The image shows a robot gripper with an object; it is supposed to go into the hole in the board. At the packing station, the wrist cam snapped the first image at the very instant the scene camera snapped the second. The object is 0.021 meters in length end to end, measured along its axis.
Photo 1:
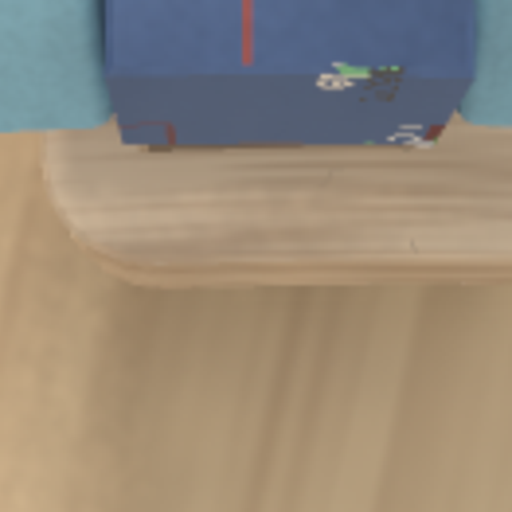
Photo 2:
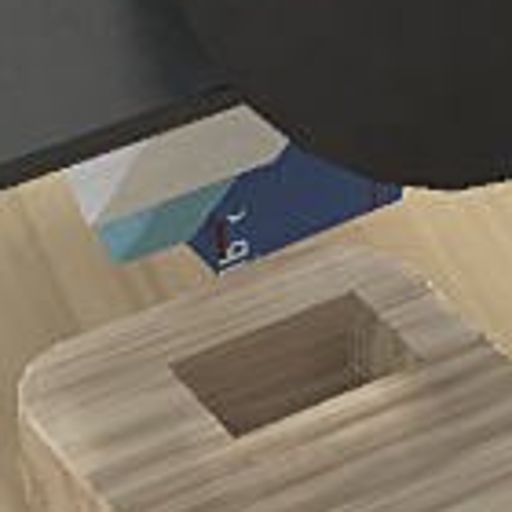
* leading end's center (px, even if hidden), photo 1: (278, 69)
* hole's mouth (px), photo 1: (282, 72)
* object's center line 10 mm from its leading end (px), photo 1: (283, 32)
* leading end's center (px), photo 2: (280, 211)
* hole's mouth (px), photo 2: (295, 363)
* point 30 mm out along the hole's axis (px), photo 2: (309, 141)
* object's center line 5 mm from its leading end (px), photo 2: (279, 173)
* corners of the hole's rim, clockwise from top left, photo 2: (166, 365), (354, 291), (425, 360), (234, 438)
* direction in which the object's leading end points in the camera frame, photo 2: [0.12, 0.72, 0.68]
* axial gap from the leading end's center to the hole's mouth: 17.5 mm
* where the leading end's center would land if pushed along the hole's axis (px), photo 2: (273, 336)
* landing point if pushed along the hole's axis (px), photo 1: (279, 127)
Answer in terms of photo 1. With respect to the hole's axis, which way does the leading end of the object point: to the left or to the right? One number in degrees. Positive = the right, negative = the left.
-2
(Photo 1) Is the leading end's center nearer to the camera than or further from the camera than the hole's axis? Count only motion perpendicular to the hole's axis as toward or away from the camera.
nearer
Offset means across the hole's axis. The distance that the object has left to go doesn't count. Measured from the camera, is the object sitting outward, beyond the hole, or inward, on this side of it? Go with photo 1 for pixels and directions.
Inward
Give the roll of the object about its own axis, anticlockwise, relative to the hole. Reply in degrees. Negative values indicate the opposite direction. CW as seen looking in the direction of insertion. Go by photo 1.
-1
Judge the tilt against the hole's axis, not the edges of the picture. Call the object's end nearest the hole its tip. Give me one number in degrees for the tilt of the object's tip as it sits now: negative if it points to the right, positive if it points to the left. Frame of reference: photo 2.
-3°
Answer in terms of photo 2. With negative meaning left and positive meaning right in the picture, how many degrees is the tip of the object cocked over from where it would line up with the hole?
3°
